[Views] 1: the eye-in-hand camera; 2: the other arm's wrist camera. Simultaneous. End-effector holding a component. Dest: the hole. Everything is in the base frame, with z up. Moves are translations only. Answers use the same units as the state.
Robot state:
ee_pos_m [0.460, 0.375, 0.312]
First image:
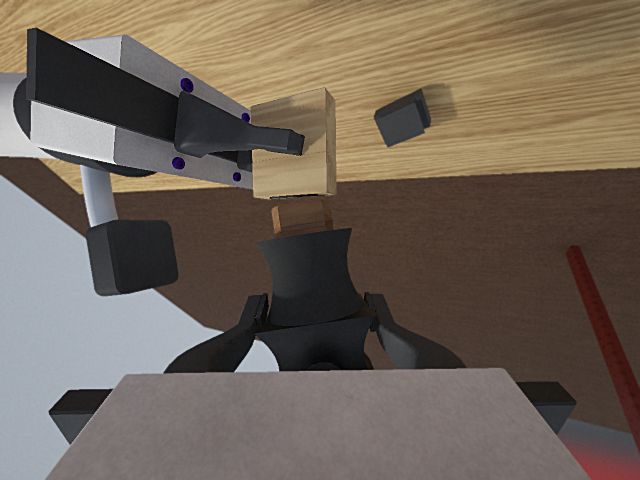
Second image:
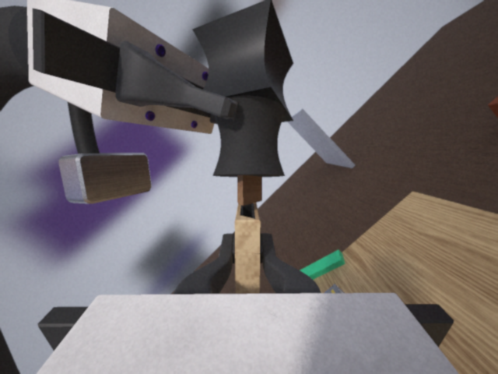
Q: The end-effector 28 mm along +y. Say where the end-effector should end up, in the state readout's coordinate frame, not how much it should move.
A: [0.460, 0.403, 0.312]
